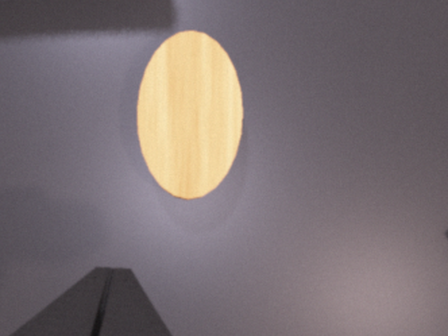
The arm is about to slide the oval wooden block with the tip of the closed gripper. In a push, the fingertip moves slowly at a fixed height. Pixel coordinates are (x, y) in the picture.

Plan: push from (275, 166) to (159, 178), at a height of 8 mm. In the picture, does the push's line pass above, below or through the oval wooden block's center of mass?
Below it

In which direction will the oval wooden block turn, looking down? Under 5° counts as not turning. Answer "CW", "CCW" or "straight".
CW
